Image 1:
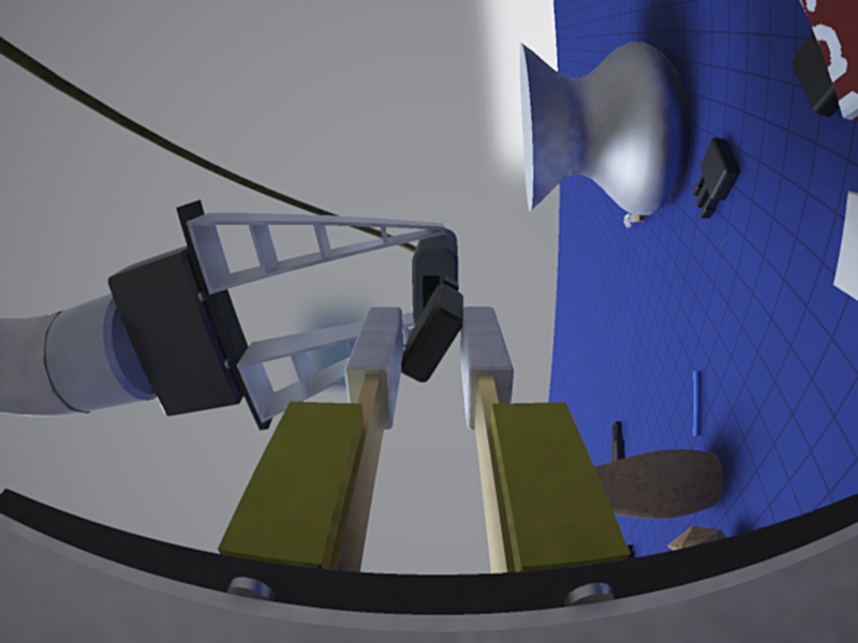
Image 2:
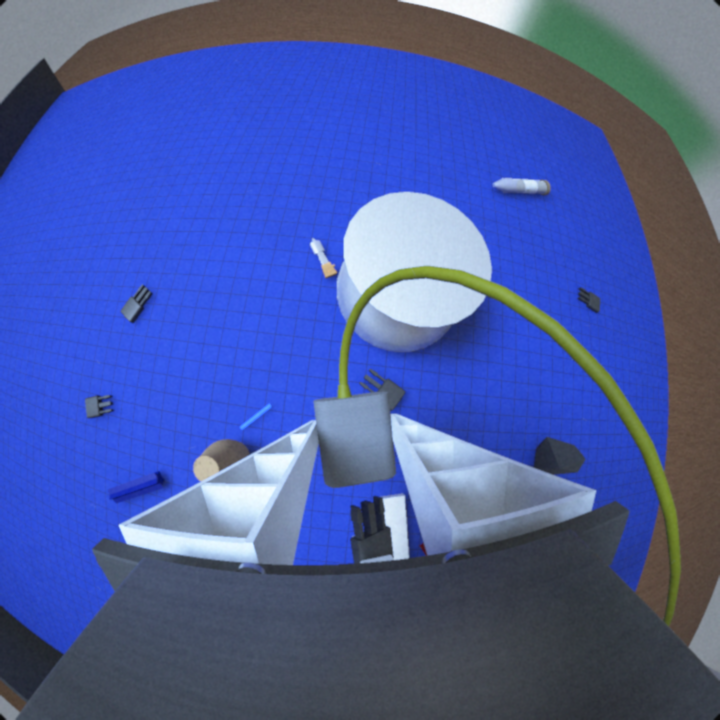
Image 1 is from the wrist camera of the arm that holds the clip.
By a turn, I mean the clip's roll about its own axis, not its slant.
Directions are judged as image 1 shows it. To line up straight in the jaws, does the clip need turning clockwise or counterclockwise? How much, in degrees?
Counterclockwise, 29°
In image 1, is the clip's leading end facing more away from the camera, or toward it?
Away
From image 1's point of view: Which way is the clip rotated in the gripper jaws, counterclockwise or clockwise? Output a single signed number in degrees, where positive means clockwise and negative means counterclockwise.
29
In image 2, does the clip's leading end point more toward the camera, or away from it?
Toward
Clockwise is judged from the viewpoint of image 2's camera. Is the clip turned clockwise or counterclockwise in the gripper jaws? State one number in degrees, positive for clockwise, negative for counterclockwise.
-29
